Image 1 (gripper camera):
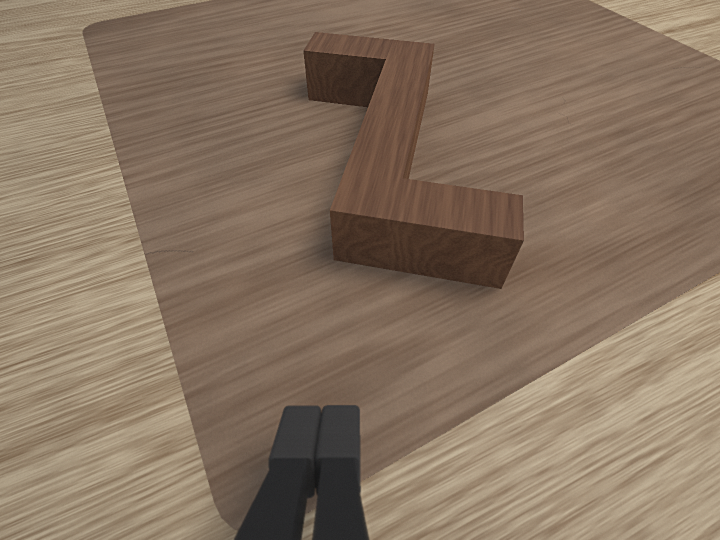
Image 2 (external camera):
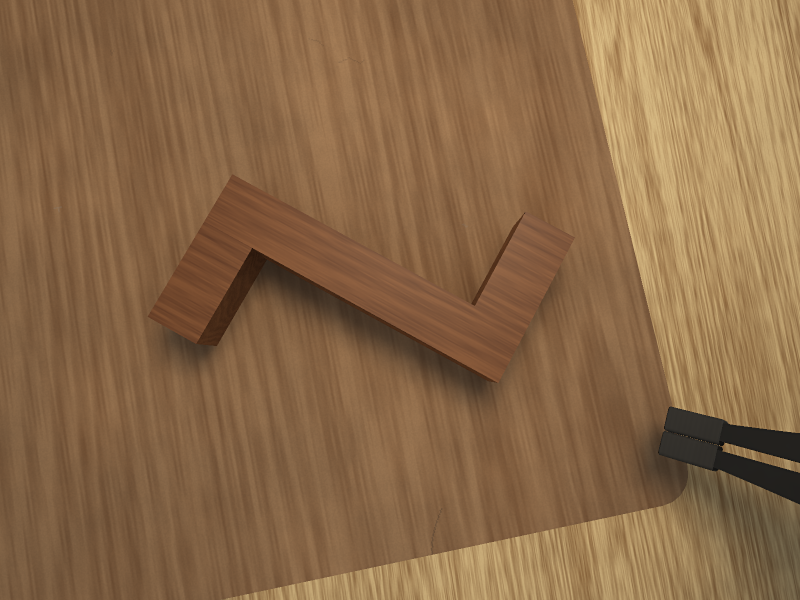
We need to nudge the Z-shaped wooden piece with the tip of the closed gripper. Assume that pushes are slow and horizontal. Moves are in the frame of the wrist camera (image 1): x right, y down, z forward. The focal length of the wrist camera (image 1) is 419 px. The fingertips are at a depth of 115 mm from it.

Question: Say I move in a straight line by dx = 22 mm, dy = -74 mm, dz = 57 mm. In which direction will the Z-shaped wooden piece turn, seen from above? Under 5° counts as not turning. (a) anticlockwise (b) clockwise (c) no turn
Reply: c

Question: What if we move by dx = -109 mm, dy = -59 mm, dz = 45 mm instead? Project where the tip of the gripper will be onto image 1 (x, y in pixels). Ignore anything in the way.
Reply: (48, 226)

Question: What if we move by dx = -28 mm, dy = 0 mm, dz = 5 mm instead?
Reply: (226, 416)
